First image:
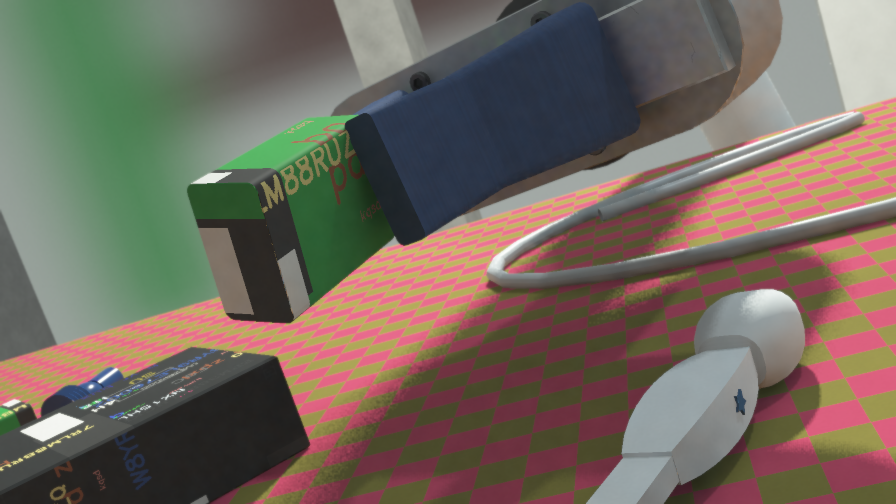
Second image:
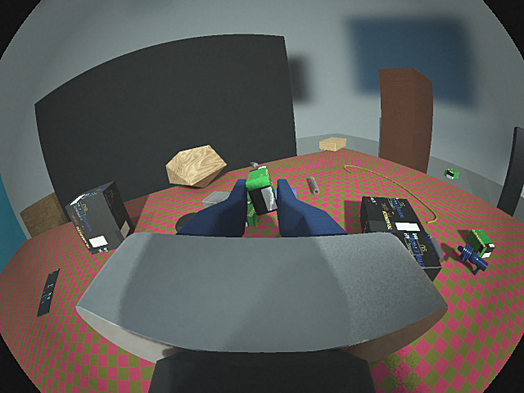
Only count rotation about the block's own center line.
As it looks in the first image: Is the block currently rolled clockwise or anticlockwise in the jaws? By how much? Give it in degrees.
18° clockwise
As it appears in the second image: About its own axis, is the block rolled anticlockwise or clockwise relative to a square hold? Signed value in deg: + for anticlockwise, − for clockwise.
18
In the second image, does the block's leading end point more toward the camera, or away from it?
away
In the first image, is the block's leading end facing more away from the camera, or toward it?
toward
